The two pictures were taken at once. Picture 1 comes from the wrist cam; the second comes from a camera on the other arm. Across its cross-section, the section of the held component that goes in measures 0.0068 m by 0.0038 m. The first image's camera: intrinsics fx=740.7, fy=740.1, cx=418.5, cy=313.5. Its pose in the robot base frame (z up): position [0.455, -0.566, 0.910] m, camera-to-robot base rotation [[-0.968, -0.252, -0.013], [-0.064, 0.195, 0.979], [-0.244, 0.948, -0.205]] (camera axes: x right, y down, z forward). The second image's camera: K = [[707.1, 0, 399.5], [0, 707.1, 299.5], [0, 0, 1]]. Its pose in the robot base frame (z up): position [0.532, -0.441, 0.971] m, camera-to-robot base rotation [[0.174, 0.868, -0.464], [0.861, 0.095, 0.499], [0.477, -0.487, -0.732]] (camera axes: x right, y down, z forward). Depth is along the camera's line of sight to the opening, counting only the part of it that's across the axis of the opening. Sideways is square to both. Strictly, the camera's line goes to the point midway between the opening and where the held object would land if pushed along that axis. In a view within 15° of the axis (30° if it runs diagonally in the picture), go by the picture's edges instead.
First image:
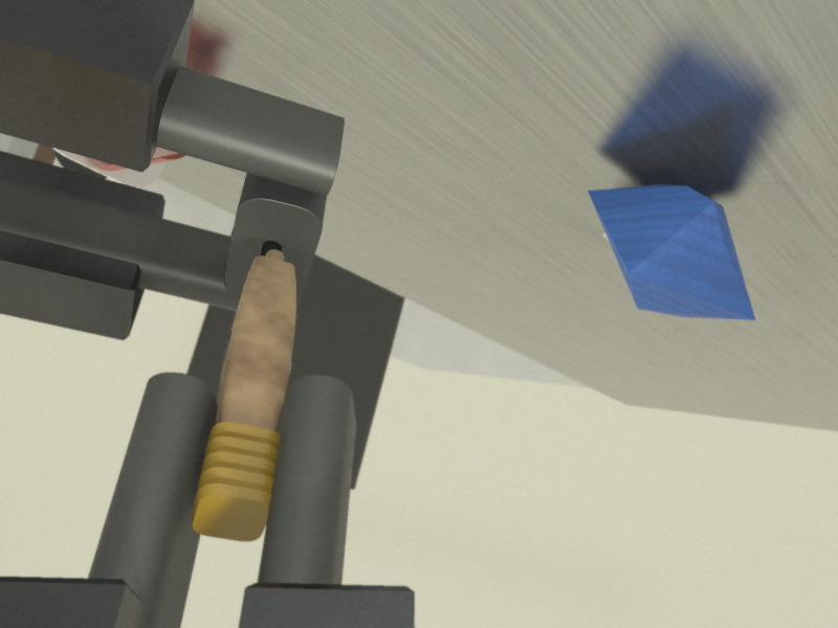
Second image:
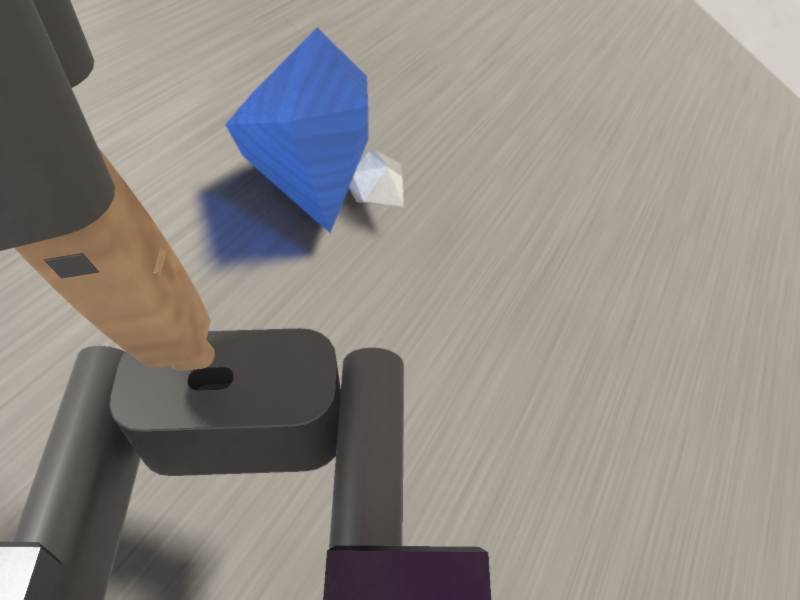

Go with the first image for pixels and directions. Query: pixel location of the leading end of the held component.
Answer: (273, 262)

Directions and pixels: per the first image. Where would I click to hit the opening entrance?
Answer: (270, 251)

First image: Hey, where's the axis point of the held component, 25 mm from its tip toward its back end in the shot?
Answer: (260, 340)

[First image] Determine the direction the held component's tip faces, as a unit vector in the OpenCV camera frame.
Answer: [-0.06, -0.63, 0.77]

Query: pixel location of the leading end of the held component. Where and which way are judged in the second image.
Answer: (194, 359)

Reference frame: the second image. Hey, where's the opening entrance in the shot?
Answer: (210, 378)

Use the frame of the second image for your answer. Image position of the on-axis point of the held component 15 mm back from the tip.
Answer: (143, 299)

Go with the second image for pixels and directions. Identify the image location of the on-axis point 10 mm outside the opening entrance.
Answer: (195, 341)

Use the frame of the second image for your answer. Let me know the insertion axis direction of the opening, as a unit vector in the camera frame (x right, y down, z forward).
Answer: [0.01, 0.61, 0.79]

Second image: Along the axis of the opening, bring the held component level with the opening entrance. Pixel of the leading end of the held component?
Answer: (200, 374)

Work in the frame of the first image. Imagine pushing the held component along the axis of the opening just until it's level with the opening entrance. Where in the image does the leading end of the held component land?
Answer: (276, 247)

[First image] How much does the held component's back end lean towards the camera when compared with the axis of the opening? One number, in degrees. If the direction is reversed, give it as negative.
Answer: +13

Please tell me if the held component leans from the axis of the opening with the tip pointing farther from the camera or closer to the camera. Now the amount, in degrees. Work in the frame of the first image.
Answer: 13 deg farther

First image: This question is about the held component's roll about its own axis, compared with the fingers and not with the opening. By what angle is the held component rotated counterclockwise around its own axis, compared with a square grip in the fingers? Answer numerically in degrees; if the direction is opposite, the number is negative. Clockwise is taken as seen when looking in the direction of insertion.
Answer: -20

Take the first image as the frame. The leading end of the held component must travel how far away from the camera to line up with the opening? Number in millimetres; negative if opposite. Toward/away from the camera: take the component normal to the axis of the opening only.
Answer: +1.6

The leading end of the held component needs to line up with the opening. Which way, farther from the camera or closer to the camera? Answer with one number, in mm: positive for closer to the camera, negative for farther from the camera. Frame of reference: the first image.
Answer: -1.6

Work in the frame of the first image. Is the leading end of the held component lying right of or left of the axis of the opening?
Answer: right

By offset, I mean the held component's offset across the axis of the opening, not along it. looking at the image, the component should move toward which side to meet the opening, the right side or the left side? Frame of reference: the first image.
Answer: the left side

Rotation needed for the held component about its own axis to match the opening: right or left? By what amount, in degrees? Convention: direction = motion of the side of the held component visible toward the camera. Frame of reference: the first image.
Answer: 3 deg left

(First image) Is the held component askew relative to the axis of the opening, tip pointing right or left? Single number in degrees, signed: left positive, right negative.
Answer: +1

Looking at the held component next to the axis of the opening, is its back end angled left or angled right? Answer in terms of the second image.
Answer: left

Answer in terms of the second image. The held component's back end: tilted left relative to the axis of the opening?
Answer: yes
